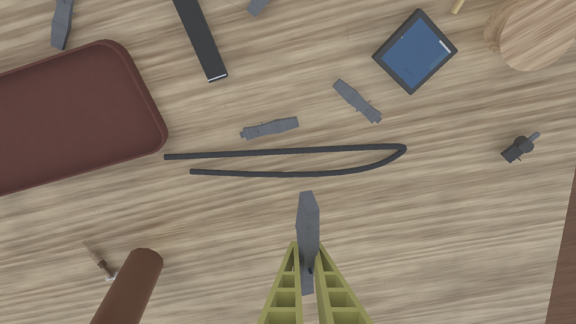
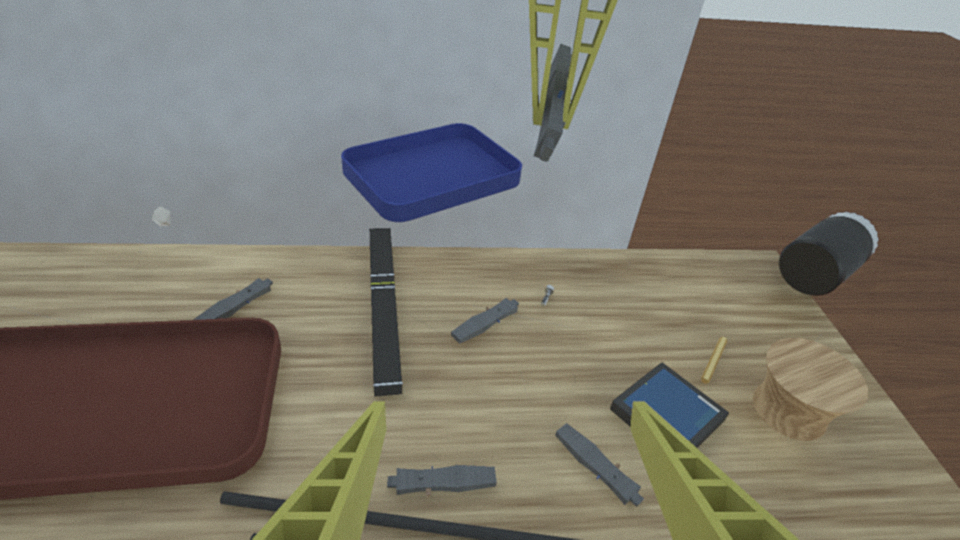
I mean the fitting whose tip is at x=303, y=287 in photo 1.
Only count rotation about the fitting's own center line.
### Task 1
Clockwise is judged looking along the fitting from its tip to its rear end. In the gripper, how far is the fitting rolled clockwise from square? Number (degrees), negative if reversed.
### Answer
13.6
